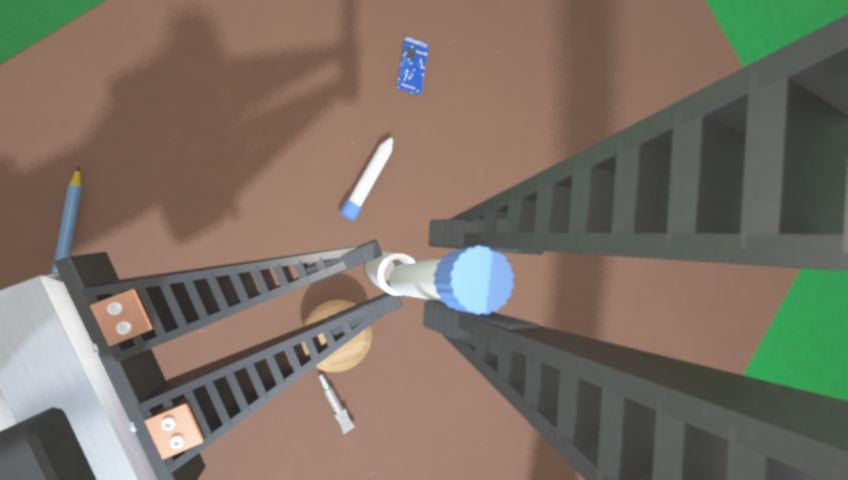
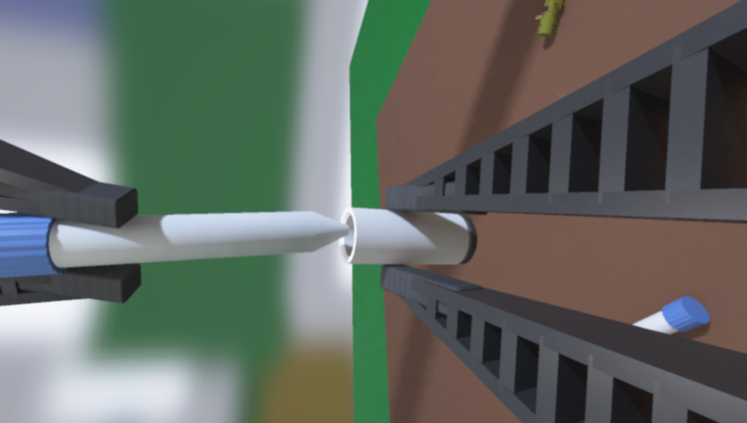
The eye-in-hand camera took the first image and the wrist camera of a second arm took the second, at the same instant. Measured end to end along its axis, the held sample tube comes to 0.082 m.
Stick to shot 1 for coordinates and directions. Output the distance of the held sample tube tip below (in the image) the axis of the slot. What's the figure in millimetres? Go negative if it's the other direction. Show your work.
Tip at [398, 279], slot at [398, 274]
Gap along the axis ≈ 0.3 mm
Pushed straight in, it lands at [398, 279]
Its miss has a component of 4.8 px toward the bottom of the picture
Scale that way ≈ 2.45 px/mm
Offset = 4.8 / 2.45 = 2.0 mm
So: 2.0
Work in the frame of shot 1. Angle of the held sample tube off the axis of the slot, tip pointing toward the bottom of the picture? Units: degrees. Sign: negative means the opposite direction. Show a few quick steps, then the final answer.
Tip at [398, 279]
50 mm back along its center line: [436, 279]
If it were straight, that would be at [436, 294]
The difference has a component of 15.2 px toward the top of the picture
At about 3.45 px/mm, that's 15.2 / 3.45 = 4.4 mm
Its back end leans asin(4.4 / 50) = 5° that way, so its tip points toward the bottom of the picture
So: 5
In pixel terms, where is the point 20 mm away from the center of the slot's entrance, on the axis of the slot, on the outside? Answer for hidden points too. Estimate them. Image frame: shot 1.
[411, 278]
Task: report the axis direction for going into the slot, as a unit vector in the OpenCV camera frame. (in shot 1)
[-0.27, 0.01, 0.96]
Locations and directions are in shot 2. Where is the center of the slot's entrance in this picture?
[347, 235]
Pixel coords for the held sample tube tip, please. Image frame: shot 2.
[347, 230]
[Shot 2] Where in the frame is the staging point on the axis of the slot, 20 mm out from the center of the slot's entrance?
[279, 233]
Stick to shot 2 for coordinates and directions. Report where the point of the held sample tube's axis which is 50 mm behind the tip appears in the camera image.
[158, 238]
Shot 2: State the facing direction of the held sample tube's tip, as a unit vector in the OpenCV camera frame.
[0.95, -0.02, 0.31]
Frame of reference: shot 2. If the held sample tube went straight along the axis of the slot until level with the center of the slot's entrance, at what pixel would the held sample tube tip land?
[348, 230]
